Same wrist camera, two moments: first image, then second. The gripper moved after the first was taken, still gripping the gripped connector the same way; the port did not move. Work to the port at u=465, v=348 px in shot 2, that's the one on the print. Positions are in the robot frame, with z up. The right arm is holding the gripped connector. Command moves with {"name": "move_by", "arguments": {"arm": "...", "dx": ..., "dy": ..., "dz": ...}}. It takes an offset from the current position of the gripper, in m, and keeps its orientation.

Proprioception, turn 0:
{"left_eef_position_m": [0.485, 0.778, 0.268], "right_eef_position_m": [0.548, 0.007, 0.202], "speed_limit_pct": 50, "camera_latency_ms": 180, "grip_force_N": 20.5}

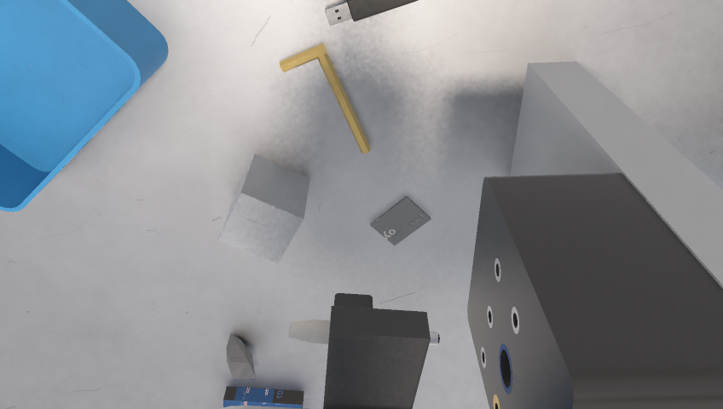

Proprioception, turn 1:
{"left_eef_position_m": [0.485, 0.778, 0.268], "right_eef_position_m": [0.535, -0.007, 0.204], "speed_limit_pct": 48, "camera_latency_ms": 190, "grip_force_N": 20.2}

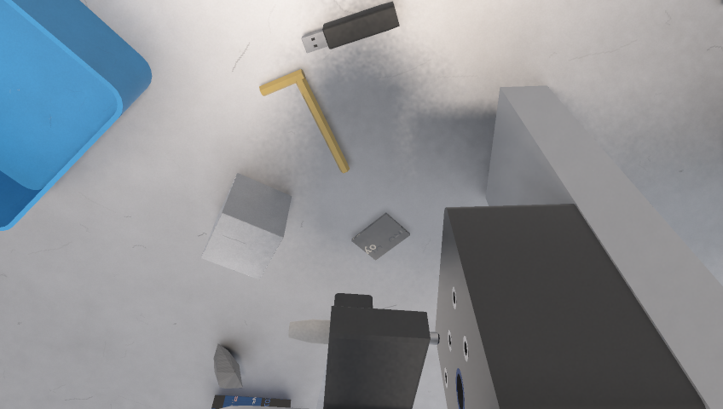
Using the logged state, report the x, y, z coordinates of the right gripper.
[0.535, -0.007, 0.204]

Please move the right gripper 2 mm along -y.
{"name": "move_by", "arguments": {"arm": "right", "dx": 0.000, "dy": -0.002, "dz": 0.000}}
